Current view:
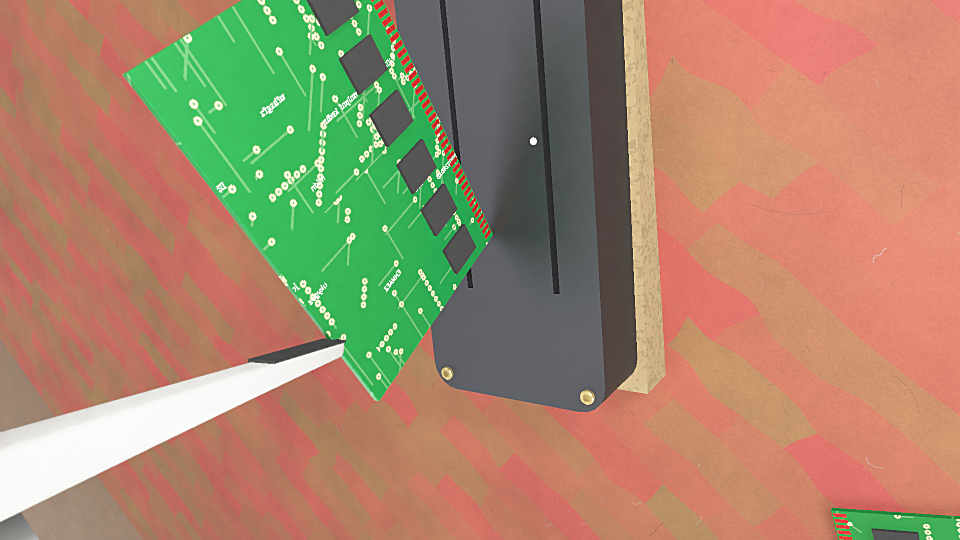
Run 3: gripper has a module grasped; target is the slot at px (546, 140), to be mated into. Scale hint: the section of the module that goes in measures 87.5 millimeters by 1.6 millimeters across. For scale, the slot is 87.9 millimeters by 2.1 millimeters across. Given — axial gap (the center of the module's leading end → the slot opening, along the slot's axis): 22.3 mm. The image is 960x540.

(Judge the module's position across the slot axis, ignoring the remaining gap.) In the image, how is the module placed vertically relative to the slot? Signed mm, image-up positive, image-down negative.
+10 mm
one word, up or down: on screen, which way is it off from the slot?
up
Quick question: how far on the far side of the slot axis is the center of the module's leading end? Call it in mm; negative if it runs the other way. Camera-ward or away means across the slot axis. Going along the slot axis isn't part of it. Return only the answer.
22
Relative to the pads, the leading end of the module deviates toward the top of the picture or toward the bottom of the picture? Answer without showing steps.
up
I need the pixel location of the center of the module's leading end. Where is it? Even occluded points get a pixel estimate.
(431, 107)
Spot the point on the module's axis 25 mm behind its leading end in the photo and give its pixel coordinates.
(379, 162)
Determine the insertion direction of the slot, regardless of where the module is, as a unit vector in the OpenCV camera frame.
[0.56, -0.22, 0.80]
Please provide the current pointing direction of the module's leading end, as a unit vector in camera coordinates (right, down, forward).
[0.46, -0.68, 0.57]
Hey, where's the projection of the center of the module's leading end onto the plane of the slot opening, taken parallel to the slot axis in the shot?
(479, 107)
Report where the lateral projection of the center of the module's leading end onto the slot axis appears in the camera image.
(503, 144)
